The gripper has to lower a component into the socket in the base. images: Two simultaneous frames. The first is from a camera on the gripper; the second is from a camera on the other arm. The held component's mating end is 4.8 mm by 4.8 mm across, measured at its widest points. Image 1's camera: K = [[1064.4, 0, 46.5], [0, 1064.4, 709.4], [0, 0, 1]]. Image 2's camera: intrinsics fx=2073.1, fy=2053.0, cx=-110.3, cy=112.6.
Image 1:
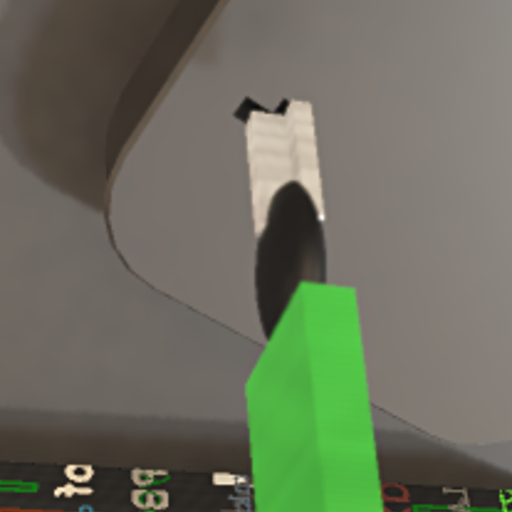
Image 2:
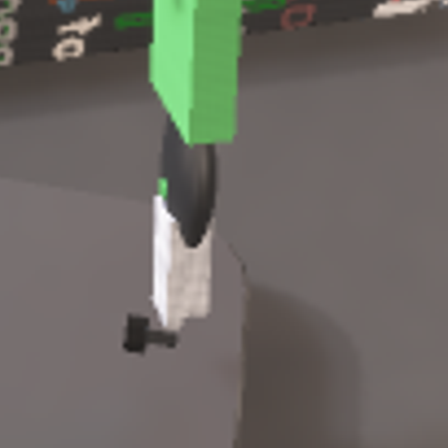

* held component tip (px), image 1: [274, 121]
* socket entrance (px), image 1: [262, 120]
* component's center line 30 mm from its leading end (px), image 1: [303, 409]
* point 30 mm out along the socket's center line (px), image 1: [285, 334]
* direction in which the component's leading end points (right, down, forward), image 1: [0.00, -0.94, 0.34]
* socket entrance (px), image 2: [151, 336]
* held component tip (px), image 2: [182, 312]
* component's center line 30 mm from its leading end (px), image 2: [194, 47]
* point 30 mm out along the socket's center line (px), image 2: [198, 113]
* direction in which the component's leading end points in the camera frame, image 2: [0.03, 0.86, 0.50]
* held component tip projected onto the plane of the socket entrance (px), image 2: [170, 365]
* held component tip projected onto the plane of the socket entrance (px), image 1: [268, 73]

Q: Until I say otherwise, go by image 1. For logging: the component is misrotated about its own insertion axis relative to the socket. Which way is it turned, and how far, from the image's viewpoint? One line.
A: counterclockwise 20 degrees

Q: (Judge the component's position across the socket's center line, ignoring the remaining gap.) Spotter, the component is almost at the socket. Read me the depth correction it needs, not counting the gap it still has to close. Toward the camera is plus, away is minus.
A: -4 mm

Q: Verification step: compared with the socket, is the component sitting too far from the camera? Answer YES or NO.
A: NO

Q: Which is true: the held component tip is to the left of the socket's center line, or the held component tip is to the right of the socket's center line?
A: right

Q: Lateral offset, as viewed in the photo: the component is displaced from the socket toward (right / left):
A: Right

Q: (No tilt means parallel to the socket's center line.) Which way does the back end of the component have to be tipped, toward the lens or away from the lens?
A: Toward the lens

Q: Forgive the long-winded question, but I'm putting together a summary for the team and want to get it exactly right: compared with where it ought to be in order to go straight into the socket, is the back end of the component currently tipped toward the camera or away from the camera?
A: Away
